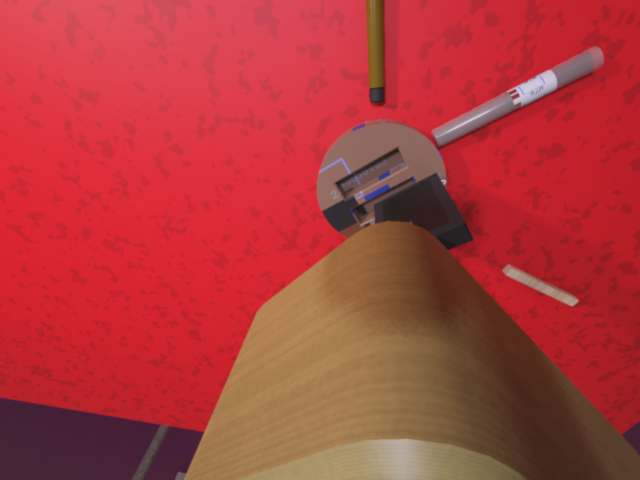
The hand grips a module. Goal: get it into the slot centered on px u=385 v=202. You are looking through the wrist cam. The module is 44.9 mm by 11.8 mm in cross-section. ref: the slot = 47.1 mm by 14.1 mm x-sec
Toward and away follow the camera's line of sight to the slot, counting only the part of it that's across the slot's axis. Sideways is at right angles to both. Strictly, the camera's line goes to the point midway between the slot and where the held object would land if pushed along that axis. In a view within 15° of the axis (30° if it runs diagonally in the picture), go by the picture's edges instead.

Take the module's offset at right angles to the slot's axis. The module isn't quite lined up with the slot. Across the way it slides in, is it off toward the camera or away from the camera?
toward
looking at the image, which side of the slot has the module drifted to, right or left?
right
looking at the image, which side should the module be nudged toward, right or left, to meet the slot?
left
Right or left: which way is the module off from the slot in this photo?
It's off to the right.
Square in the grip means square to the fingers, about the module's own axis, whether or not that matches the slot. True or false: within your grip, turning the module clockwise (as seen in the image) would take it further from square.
True
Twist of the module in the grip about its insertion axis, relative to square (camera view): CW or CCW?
CW
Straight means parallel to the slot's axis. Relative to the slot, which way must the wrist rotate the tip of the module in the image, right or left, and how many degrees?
Left, 3 degrees
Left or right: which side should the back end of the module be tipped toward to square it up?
Right
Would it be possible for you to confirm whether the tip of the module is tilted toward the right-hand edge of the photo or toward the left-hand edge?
It is tilted toward the right-hand edge.
